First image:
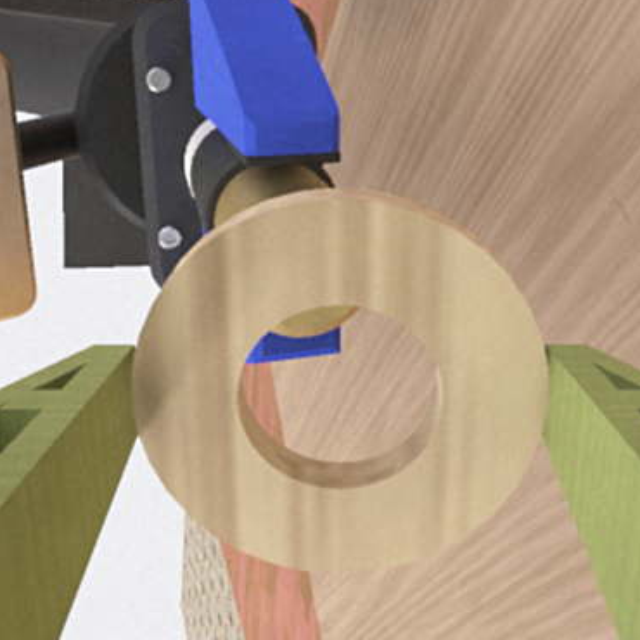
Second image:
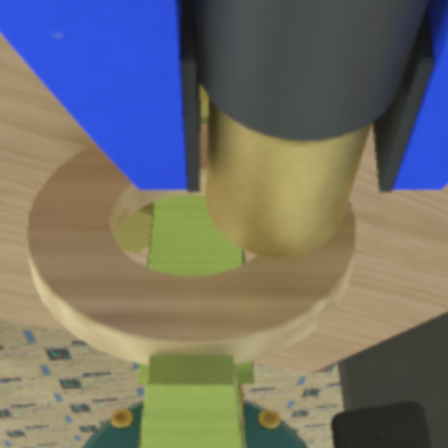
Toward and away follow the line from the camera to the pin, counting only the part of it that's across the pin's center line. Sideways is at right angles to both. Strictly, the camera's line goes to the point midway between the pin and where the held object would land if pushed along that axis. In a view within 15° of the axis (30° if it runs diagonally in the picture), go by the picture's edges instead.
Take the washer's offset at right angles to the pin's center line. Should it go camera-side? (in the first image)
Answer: Yes.

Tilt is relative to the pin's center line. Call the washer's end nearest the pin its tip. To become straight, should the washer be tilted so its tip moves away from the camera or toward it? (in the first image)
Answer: It should be tilted so its tip moves toward the camera.

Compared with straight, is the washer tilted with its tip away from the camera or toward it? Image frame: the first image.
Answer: It's tilted with its tip away from the camera.

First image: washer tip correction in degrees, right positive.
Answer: -13
